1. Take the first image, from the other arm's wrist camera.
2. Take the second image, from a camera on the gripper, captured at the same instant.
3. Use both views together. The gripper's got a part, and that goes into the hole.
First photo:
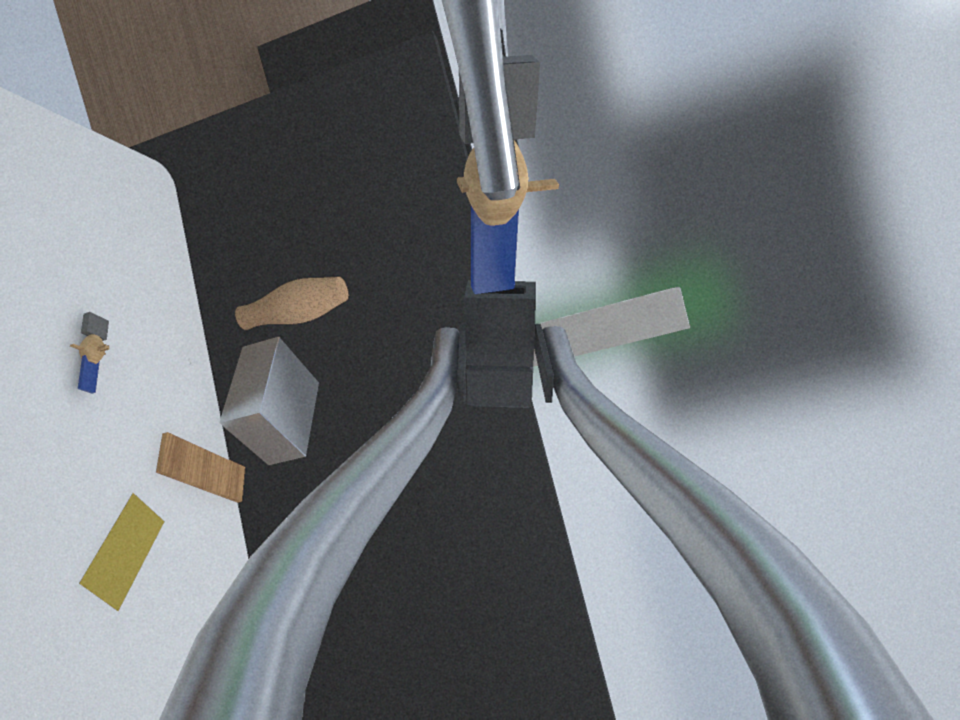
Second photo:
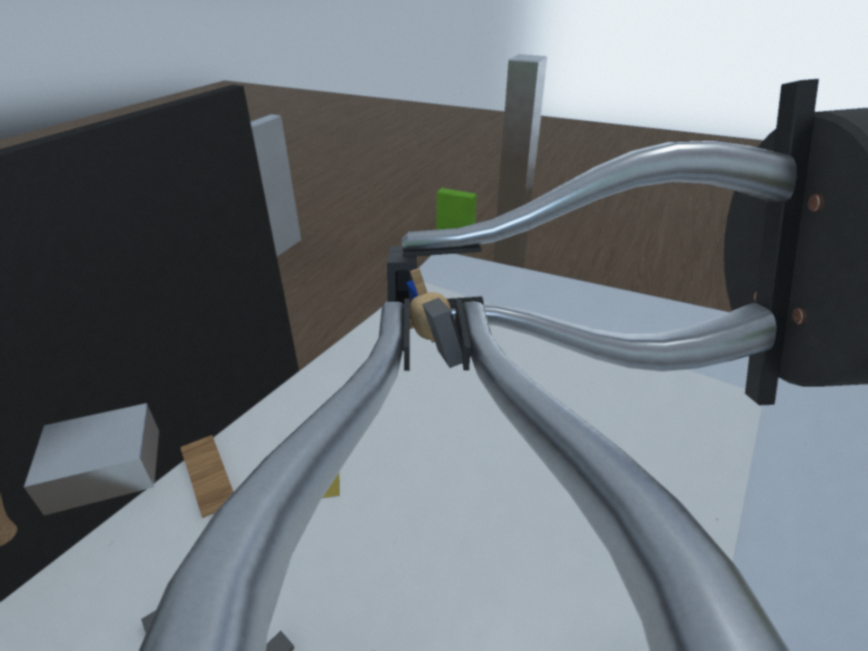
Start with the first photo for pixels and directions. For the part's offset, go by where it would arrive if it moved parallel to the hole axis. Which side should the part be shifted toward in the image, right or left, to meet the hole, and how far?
Right, 2 mm
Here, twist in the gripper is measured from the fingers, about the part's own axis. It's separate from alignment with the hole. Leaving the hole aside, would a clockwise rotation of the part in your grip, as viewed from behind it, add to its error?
No
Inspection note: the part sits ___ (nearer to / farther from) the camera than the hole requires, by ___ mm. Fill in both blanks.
Nearer to, 4 mm
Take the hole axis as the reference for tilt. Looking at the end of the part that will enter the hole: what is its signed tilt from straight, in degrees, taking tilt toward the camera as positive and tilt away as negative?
-10°
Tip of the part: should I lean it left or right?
Right.
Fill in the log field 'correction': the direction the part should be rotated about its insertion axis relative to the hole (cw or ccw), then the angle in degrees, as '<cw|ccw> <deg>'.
cw 18
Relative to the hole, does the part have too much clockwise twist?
No.
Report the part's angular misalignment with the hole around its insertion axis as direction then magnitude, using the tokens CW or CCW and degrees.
CCW 18
